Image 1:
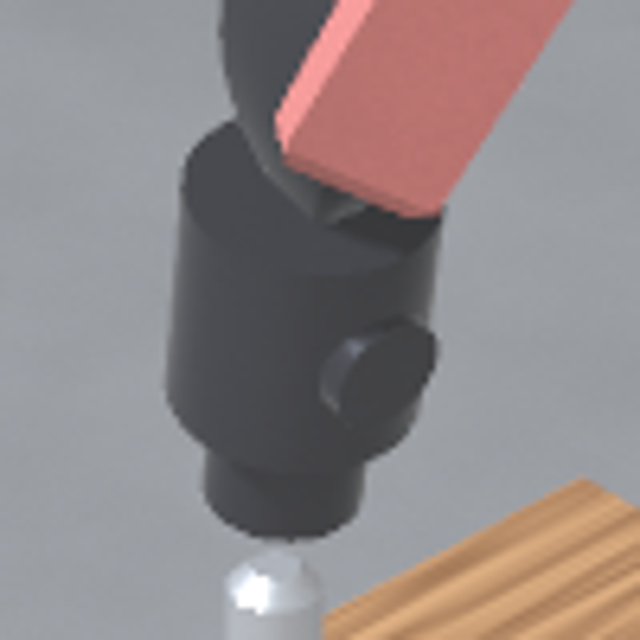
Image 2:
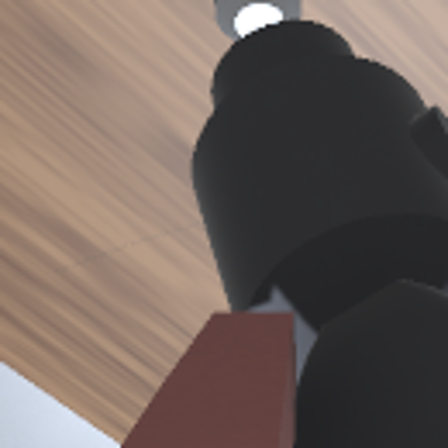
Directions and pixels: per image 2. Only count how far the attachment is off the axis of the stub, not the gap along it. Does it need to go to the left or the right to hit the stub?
left
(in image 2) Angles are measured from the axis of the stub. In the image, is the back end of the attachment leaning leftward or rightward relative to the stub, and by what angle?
Rightward, 9°
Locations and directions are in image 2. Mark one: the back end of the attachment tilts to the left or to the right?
right
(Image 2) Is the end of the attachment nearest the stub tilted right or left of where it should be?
left
